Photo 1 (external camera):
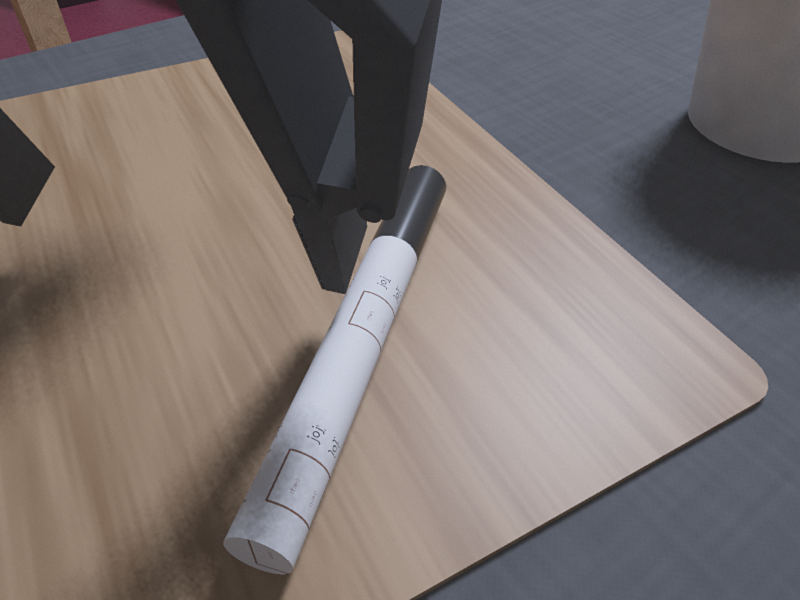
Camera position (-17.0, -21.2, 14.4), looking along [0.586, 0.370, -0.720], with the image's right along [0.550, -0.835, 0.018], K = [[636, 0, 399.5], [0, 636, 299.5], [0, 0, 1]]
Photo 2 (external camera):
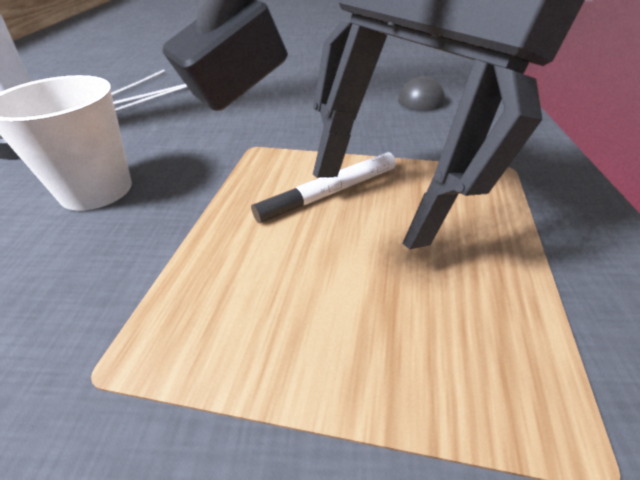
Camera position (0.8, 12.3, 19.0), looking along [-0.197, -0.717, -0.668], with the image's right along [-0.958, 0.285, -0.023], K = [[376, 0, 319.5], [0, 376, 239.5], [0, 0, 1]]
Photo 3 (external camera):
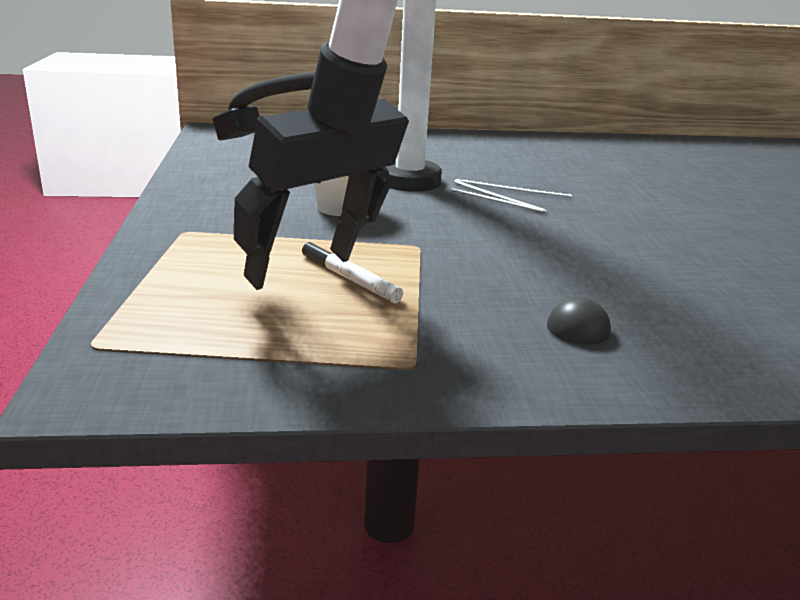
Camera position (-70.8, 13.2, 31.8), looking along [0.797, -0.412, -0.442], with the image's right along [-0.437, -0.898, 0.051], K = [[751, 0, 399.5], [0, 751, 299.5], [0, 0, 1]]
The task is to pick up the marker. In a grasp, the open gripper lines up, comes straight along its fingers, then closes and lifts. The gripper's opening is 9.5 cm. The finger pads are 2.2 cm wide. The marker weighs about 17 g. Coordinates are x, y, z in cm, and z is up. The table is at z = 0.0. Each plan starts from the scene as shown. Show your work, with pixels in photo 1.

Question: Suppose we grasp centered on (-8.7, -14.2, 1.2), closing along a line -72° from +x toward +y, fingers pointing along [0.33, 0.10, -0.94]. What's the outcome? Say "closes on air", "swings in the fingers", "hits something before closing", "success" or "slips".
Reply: Open fingertips: (183, 315) and (520, 393)
Their height above the table: 1.2 cm
Way in: clear.
The fingers overlap it by 0.9 cm from their tips.
Width at the pads: 1.5 cm
Once gripped, the pads press on it head-on.
Weight: about 17 g
Center of mass: (363, 321)
The pads can hold that.
Answer: success

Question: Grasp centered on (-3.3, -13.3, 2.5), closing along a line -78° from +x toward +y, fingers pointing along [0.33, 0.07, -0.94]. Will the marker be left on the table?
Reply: Open fingertips: (285, 164) and (576, 237)
Their height above the table: 2.5 cm
Way in: clear.
Between the pads: nothing. They close 0.6 cm short of it.
Answer: Yes.

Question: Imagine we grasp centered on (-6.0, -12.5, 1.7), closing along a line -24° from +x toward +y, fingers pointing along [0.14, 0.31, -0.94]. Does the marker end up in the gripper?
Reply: Open fingertips: (197, 319) and (479, 205)
Their height above the table: 1.7 cm
Way in: clear.
The fingers overlap it by 0.3 cm from their tips.
They meet a corner or a slope.
That's too steep for friction to hold.
Answer: No.

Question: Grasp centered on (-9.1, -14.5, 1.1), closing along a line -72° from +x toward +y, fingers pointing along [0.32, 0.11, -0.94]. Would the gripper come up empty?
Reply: Open fingertips: (178, 331) and (521, 410)
Their height above the table: 1.1 cm
Way in: clear.
The fingers overlap it by 1.0 cm from their tips.
Width at the pads: 1.5 cm
Once gripped, the pads press on it head-on.
Weight: about 17 g
Center of mass: (363, 321)
The pads can hold that.
Answer: No

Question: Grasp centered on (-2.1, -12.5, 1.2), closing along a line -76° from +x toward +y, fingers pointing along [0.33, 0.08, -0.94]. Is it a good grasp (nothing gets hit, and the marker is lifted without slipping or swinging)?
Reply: Open fingertips: (292, 175) and (559, 236)
Their height above the table: 1.2 cm
Way in: clear.
The fingers overlap it by 0.9 cm from their tips.
Width at the pads: 1.5 cm
Once gripped, the pads press on it about 5° from head-on.
Weight: about 17 g
Center of mass: (363, 321)
The pads can hold that.
Answer: Yes.
